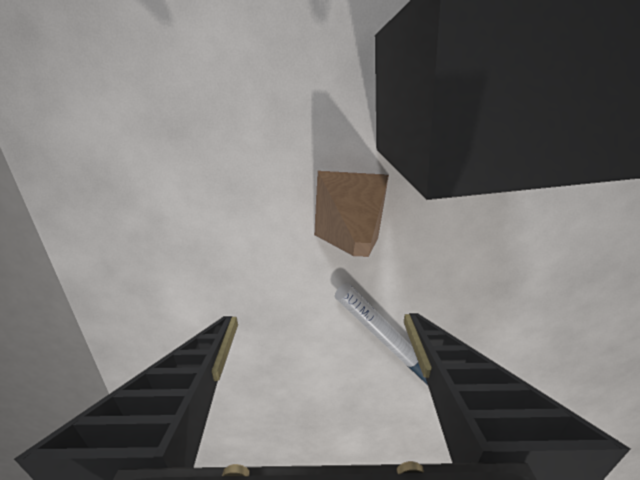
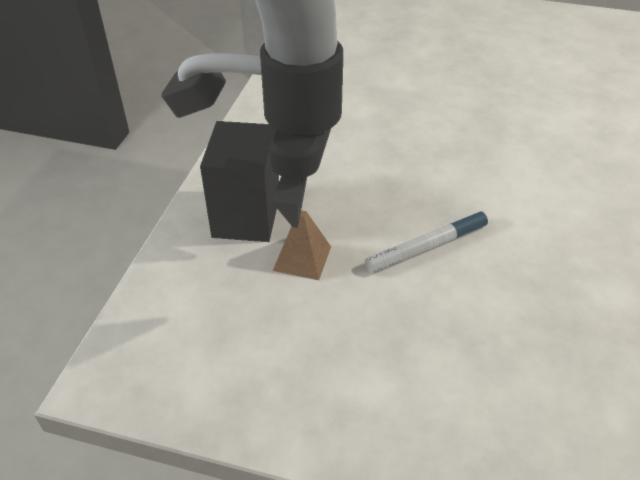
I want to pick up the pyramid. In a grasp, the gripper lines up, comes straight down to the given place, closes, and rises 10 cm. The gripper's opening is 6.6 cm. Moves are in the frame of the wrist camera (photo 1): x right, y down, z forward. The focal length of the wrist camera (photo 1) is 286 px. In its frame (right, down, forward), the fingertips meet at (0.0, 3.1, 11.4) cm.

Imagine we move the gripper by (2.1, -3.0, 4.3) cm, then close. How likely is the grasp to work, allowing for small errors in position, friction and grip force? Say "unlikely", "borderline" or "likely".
likely

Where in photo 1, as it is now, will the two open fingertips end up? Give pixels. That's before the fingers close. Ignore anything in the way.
(297, 243) and (418, 241)

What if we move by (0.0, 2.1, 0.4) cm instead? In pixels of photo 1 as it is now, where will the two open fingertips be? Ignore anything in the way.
(240, 367) and (400, 365)

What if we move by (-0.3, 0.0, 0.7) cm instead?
(235, 315) and (391, 313)

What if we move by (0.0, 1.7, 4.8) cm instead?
(262, 326) and (378, 324)

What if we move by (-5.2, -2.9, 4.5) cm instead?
(166, 244) and (285, 242)
